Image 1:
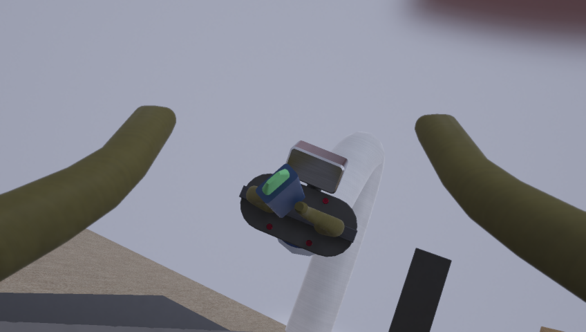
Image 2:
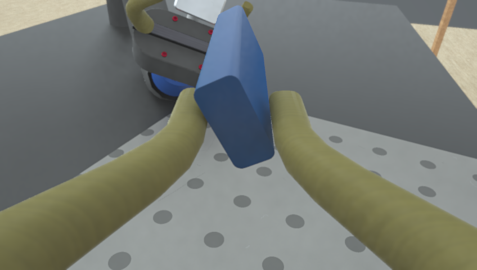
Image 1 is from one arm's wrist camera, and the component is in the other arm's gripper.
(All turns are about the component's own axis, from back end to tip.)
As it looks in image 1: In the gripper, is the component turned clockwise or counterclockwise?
Clockwise
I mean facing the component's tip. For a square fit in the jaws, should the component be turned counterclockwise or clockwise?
Counterclockwise
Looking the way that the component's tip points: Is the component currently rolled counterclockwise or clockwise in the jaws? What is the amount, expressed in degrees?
26° counterclockwise
